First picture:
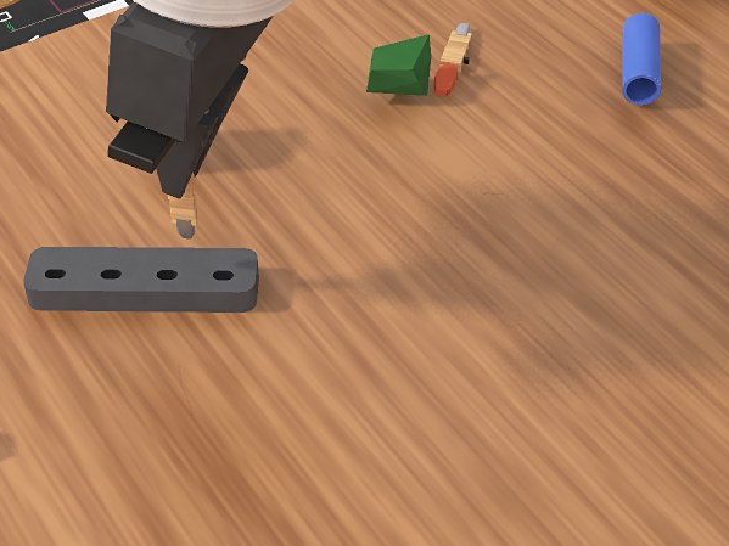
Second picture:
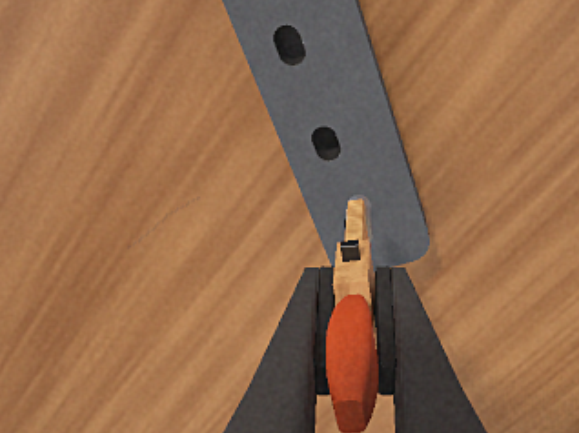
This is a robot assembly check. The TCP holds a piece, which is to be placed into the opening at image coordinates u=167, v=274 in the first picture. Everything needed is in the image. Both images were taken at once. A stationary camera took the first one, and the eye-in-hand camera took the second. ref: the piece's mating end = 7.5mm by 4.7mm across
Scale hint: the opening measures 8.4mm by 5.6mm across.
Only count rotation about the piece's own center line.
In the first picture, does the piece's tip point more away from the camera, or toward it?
Away
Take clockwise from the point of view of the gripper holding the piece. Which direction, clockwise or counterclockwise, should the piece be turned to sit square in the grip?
Clockwise
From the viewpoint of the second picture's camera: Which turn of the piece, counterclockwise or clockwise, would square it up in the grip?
Clockwise
